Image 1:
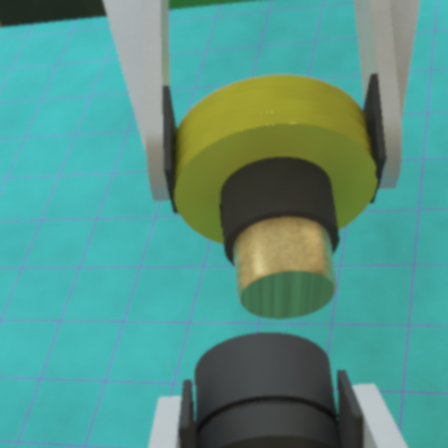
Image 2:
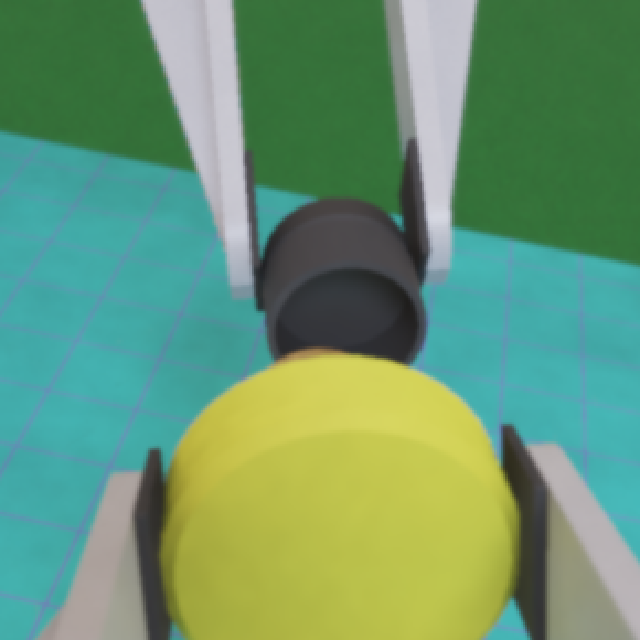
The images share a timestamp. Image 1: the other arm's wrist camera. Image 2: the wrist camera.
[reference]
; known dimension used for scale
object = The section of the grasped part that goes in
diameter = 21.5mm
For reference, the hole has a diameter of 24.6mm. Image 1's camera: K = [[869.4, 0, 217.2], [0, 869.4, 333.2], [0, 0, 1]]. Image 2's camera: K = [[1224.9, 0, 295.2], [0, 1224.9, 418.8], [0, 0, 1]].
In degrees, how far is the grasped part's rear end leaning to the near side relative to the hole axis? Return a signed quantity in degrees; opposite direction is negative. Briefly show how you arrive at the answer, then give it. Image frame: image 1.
Tip at (287, 295)
30 mm back along its center line: (274, 185)
If it were straight, that would be at (276, 195)
The difference has a component of 11.3 px to the near side
At about 3.03 px/mm, that's 11.3 / 3.03 = 3.7 mm
Its rear end leans asin(3.7 / 30) = 7° that way, so its tip points to the far side
Answer: +7
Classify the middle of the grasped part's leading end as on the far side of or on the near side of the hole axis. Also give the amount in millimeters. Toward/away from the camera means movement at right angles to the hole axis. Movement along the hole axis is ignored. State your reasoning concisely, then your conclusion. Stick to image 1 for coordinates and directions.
Image 1: tip at (287, 295), hole at (262, 371)
Image 2: tip at (315, 406), hole at (347, 330)
Let g be the gap along the axis, d the offset away from image 1's camera, and s the offset to the right in image 1
s ≈ 6.7 mm
In image 1 it looks 15.7 mm out along the axis: 0.84 g - 0.54 d + 0.01 s = 15.7
In image 2 it looks 10.9 mm out along the axis: 0.56 g + 0.82 d - 0.14 s = 10.9
Solving: g = 19.4 mm, d = 1.2 mm
Answer: far side, 1.2 mm
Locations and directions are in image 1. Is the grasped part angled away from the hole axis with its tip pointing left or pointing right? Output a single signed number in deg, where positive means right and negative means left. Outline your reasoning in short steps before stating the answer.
Tip at (287, 295)
30 mm back along its center line: (274, 185)
If it were straight, that would be at (276, 195)
The difference has a component of 0.9 px left
At about 4.29 px/mm, that's 0.9 / 4.29 = 0.2 mm
Its rear end leans asin(0.2 / 30) = 0° that way
Answer: 0
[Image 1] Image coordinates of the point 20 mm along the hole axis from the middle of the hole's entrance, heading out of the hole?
(255, 293)
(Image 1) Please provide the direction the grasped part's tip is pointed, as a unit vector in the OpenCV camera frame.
[0.06, 0.88, -0.47]
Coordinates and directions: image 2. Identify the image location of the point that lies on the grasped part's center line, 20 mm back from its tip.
(327, 476)
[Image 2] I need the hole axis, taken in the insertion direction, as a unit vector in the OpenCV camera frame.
[-0.06, -0.61, 0.79]
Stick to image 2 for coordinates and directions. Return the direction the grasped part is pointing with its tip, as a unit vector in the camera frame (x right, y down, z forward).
[-0.07, -0.51, 0.86]
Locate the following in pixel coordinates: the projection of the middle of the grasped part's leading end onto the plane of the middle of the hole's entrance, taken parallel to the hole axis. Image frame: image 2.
(307, 338)
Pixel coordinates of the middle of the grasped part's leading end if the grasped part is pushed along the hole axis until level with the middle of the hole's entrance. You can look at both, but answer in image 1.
(295, 371)
